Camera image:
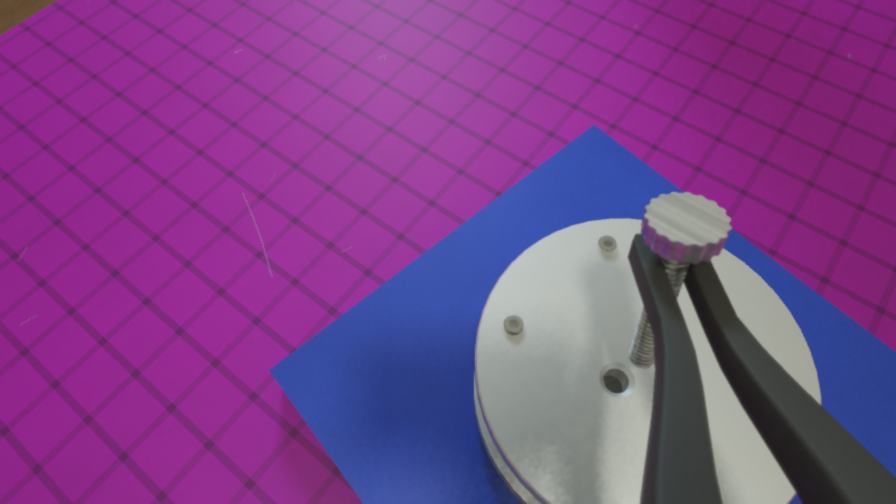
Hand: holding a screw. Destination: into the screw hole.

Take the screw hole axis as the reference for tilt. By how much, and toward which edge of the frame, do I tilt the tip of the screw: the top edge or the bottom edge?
17° toward the top edge
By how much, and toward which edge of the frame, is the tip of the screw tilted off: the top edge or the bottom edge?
17° toward the bottom edge
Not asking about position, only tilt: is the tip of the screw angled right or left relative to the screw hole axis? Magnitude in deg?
2° right
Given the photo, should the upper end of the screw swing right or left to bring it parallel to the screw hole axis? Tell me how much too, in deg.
2° right
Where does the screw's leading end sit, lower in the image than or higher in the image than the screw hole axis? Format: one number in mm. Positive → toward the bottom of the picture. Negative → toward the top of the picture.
-0.5
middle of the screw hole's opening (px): (617, 379)
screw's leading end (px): (641, 358)
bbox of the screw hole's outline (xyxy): [604, 367, 630, 392]
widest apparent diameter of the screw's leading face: 27 px
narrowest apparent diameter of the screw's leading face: 20 px
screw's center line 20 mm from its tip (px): (663, 289)
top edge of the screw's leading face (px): (638, 348)
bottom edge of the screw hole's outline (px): (619, 392)
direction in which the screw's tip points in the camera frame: [0.06, 0.71, 0.70]
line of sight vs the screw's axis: 37°
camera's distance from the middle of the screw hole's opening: 12.4 cm
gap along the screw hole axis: 13.0 mm
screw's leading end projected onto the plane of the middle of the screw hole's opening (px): (624, 377)
